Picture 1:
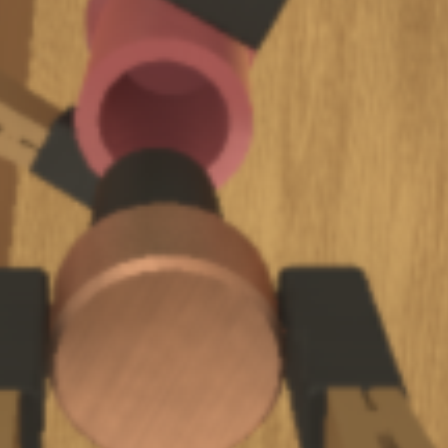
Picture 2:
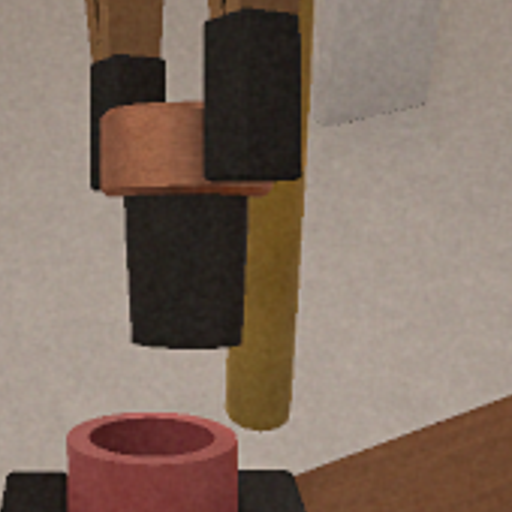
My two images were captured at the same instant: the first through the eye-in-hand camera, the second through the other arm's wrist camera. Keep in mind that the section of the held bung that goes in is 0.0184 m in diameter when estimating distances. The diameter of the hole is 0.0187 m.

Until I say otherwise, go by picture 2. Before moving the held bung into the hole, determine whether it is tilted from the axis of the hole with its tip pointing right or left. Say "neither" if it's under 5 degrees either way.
neither
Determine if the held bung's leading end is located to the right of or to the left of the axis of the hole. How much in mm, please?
5.3 mm right
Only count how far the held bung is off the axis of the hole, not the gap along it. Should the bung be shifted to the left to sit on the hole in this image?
Yes
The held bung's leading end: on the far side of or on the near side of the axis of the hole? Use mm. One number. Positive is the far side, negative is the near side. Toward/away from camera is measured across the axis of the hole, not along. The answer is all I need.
+2.4
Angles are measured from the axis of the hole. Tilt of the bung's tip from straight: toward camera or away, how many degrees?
Toward, 5°
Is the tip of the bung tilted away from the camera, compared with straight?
No
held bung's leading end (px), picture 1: [155, 203]
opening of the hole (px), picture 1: [163, 122]
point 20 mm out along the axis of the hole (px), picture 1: [158, 185]
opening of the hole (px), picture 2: [151, 435]
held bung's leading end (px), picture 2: [186, 342]
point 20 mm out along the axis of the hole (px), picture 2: [150, 302]
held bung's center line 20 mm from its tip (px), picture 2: [185, 209]
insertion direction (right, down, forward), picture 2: [0.01, 1.00, 0.04]
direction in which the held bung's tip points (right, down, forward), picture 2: [0.00, 1.00, -0.05]
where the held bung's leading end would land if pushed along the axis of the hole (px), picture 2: [187, 431]
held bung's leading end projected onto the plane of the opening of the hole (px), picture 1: [159, 160]
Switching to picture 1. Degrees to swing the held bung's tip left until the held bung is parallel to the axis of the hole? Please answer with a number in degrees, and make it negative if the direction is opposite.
-5
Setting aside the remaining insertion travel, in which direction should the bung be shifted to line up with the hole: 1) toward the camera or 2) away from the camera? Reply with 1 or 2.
1
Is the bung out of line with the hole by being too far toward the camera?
No
